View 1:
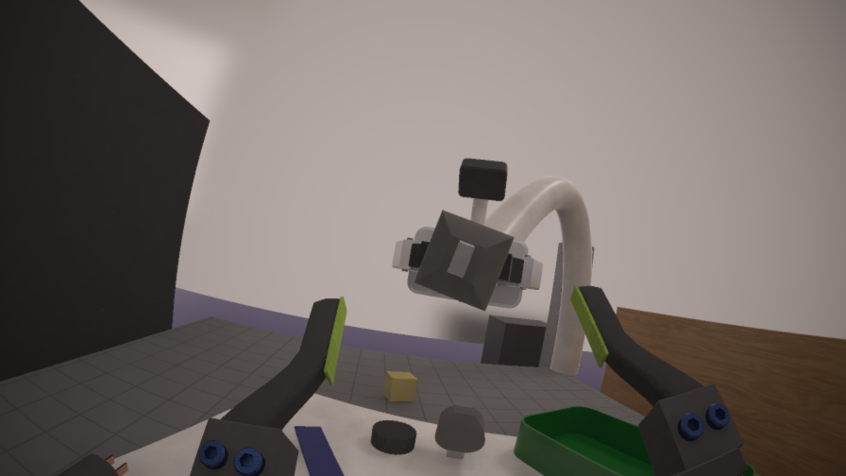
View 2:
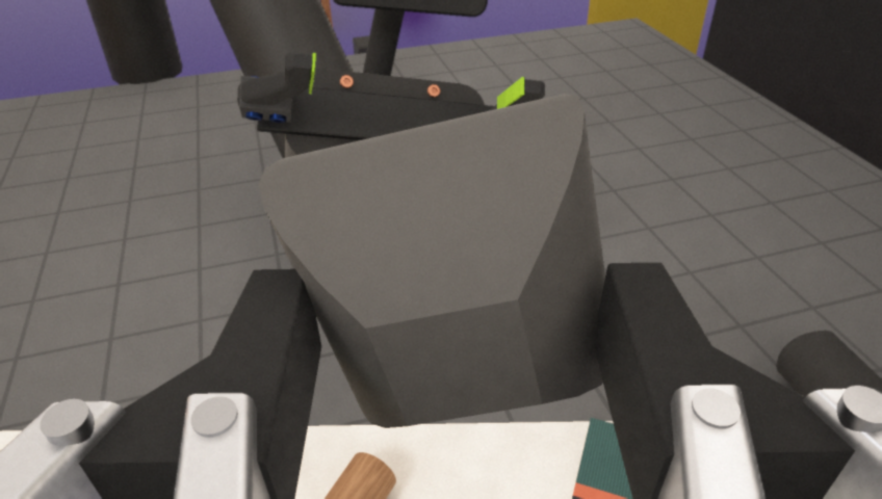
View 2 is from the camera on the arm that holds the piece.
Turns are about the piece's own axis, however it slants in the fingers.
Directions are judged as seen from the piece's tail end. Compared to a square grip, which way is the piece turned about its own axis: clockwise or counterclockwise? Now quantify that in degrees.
13° counterclockwise

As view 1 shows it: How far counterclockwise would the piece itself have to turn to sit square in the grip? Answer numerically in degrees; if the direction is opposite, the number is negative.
13

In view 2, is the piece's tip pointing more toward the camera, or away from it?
away
